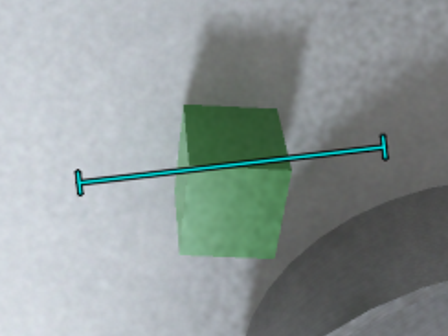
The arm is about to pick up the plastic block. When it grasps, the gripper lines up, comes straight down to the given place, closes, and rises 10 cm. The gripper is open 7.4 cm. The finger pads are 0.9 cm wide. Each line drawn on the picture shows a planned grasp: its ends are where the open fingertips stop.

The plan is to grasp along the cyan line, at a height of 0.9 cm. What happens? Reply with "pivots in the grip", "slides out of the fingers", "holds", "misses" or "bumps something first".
holds
